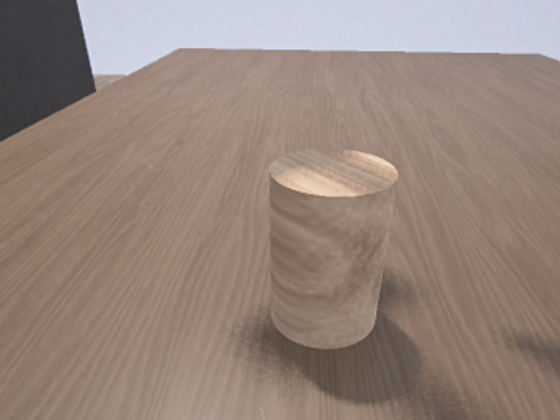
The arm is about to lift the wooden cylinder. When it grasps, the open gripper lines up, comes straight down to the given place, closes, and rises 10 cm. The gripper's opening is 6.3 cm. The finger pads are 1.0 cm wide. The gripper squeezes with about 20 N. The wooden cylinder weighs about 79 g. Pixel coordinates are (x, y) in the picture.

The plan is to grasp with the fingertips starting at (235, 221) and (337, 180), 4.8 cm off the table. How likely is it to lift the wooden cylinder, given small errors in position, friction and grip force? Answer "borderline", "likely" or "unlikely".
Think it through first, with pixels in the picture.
Way in: clear.
The fingers overlap it by 2.2 cm from their tips.
They meet a corner or a slope.
That's too steep for friction to hold.
Answer: unlikely
